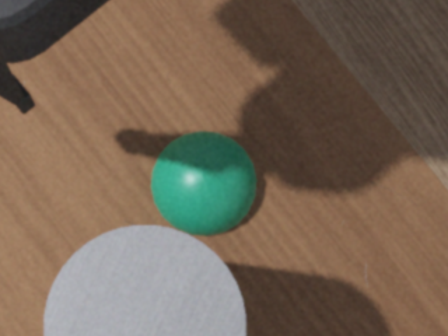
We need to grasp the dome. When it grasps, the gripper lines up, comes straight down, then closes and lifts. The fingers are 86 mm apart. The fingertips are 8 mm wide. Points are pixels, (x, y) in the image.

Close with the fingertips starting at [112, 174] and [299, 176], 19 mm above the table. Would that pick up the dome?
No
